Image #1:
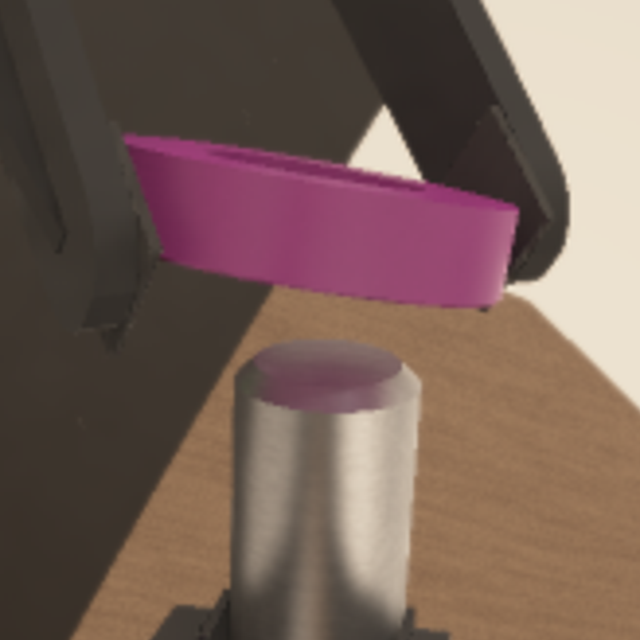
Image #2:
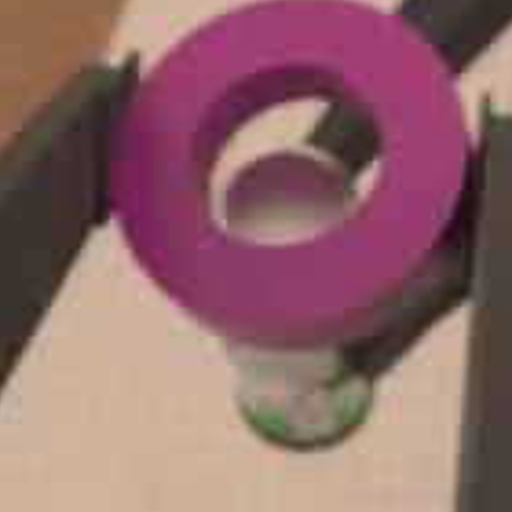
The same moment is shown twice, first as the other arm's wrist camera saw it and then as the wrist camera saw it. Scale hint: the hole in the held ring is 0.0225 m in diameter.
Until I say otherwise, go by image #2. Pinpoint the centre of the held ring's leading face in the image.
(302, 185)
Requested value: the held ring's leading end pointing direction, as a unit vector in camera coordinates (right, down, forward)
[0.17, 0.51, 0.84]
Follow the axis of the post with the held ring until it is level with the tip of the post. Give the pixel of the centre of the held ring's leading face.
(305, 222)
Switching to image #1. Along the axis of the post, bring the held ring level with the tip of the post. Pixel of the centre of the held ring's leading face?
(293, 359)
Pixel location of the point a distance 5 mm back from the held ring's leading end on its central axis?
(306, 213)
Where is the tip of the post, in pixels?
(328, 361)
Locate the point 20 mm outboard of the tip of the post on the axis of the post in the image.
(338, 170)
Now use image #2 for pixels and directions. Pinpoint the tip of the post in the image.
(284, 204)
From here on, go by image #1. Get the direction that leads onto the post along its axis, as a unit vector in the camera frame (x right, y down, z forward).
[-0.08, 0.91, 0.42]
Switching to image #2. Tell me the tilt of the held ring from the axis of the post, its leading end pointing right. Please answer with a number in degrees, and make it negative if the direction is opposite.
11
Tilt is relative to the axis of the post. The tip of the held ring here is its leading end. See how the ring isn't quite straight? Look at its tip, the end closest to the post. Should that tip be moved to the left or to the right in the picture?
Left
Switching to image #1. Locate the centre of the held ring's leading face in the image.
(297, 262)
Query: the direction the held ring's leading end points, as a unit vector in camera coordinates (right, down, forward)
[-0.19, 0.95, 0.26]
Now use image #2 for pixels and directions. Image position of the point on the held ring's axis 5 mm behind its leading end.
(292, 168)
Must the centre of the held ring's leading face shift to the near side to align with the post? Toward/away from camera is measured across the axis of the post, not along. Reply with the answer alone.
No
